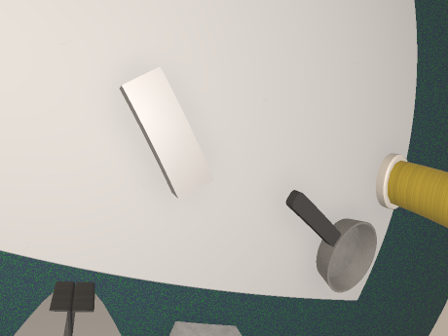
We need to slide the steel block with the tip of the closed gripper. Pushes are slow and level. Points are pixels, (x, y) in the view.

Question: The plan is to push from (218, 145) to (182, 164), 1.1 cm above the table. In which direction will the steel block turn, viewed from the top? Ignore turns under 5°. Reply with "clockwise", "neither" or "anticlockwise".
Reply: clockwise
